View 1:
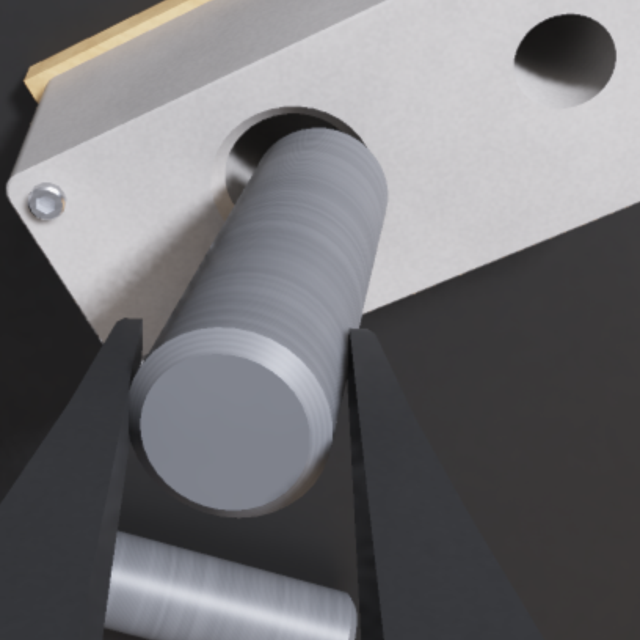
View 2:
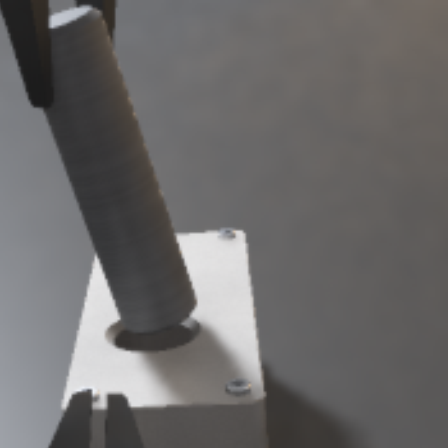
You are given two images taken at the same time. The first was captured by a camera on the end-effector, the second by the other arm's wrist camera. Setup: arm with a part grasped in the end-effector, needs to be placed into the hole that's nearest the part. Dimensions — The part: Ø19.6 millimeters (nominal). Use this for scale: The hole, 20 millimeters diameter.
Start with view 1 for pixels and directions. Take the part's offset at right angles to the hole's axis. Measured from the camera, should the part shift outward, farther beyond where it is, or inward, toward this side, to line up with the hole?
Inward

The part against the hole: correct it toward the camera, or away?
toward the camera

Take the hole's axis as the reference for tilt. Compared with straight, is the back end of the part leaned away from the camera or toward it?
Toward the camera

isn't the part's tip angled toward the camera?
no

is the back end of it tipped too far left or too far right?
left

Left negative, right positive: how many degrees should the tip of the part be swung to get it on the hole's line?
-8°

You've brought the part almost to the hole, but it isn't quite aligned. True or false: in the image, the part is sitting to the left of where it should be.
False

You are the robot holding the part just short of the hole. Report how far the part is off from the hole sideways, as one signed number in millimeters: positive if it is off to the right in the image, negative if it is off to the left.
+4.1 mm

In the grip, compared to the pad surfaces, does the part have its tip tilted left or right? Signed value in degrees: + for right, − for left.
9

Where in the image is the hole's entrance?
(292, 181)

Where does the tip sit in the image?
(320, 191)

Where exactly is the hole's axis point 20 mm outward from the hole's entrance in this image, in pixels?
(293, 249)

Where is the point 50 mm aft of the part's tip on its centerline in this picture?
(269, 321)

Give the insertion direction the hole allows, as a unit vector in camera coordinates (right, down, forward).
[0.05, -0.48, 0.87]

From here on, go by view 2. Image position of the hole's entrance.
(152, 331)

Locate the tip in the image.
(161, 317)

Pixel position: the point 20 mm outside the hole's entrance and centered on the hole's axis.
(145, 255)

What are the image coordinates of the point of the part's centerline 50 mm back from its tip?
(97, 133)

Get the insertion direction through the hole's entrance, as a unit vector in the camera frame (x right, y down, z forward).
[0.12, 0.91, 0.40]

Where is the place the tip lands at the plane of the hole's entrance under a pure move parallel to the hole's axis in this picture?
(162, 324)

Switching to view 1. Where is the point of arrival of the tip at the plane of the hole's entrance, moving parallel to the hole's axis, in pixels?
(320, 184)

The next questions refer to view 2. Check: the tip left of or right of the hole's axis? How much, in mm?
right, 2.5 mm

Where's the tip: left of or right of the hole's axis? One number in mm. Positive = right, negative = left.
2.5
